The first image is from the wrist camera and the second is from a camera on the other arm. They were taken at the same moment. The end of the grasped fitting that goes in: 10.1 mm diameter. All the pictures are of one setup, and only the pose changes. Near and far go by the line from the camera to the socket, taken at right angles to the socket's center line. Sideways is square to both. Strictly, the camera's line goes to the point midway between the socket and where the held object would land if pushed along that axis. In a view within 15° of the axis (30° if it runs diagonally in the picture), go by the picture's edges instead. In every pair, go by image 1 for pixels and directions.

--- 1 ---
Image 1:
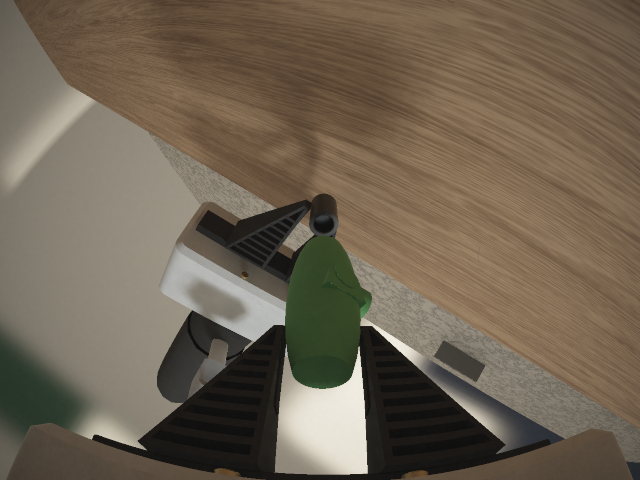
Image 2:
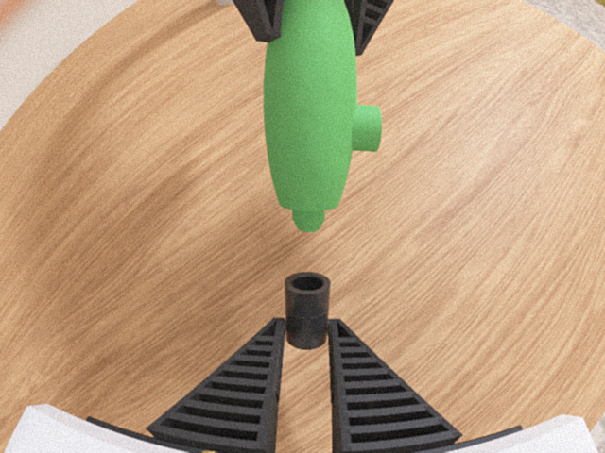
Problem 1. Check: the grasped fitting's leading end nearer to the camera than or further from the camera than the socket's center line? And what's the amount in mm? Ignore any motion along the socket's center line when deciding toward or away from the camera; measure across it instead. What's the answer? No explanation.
0 mm

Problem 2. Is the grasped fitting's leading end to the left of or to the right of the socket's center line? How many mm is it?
0 mm
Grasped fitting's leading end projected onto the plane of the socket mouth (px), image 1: (323, 224)

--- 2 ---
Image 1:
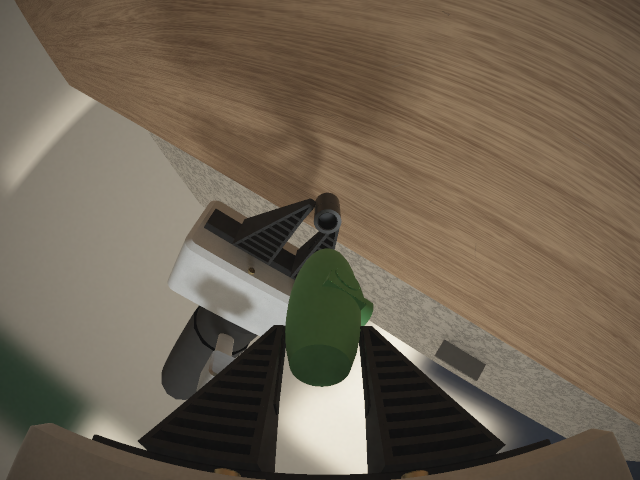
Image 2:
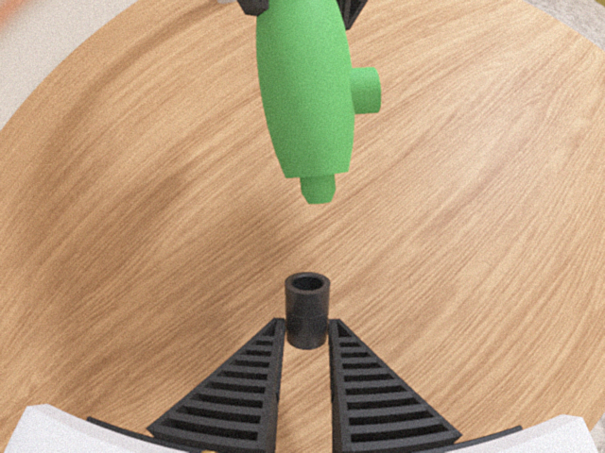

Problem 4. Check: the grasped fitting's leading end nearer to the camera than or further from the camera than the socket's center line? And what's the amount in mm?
Further, 5 mm

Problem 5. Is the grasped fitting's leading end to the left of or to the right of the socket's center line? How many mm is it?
0 mm
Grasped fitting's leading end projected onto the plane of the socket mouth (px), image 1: (327, 230)

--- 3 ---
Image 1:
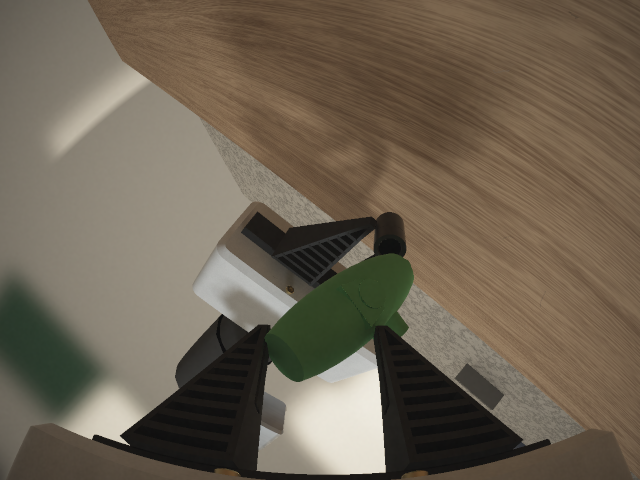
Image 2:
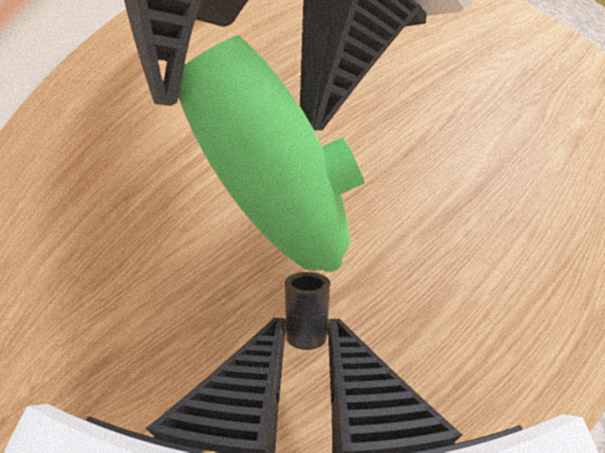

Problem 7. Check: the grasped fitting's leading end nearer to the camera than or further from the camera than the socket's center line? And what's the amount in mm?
Further, 5 mm

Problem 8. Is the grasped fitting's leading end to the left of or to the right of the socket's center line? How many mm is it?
Right, 6 mm
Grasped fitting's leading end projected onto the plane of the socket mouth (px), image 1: (404, 257)

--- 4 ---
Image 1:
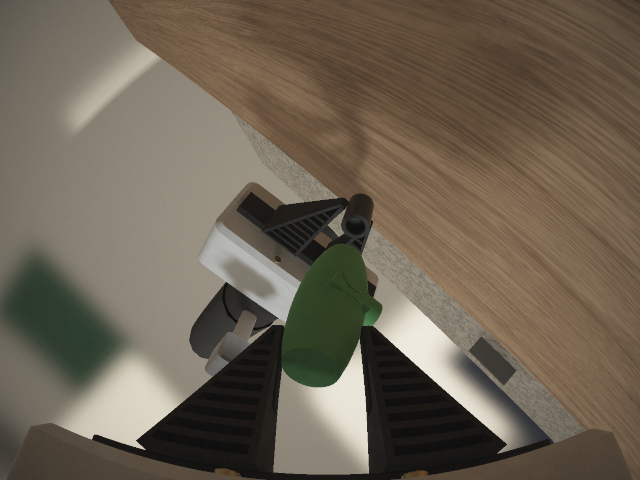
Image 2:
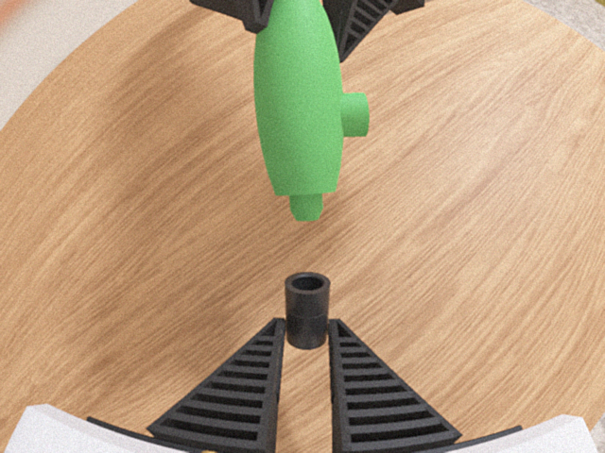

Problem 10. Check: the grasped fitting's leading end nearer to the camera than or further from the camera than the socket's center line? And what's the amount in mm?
Further, 1 mm

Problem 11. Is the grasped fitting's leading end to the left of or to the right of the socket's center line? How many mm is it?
Left, 1 mm
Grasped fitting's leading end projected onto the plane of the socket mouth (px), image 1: (353, 227)

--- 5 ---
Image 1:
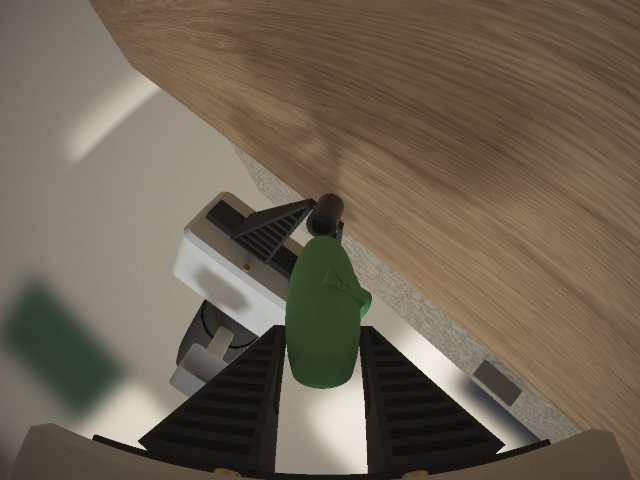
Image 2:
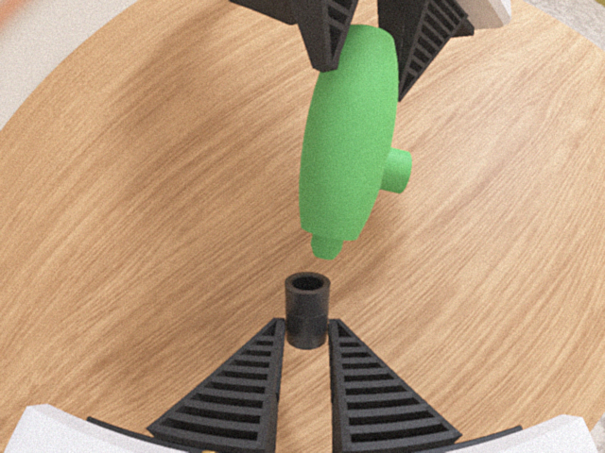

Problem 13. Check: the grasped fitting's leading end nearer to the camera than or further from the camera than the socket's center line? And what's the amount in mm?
Further, 2 mm

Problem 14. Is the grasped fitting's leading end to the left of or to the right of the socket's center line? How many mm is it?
Right, 5 mm
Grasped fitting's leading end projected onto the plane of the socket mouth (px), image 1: (328, 233)

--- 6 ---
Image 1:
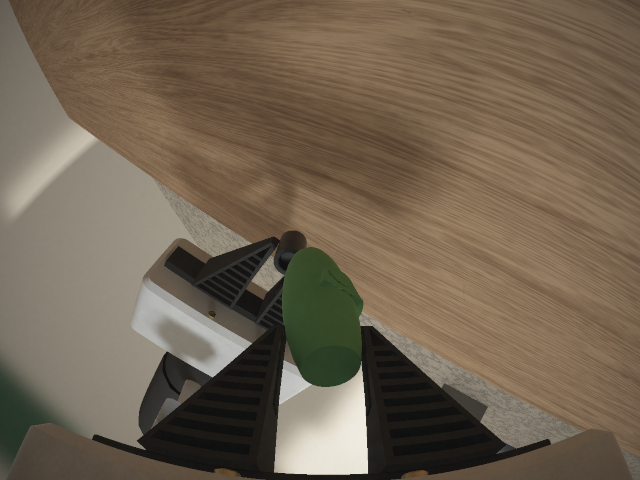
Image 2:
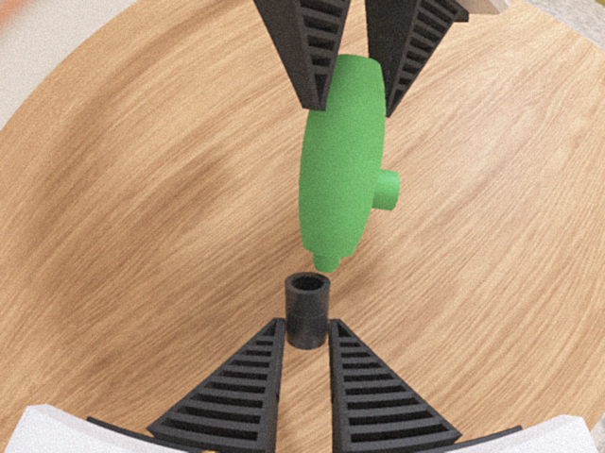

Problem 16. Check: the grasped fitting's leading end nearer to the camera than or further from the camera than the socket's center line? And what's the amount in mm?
Nearer, 5 mm

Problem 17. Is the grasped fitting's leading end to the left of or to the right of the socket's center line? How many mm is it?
Right, 9 mm
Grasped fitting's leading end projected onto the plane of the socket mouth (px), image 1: (308, 256)
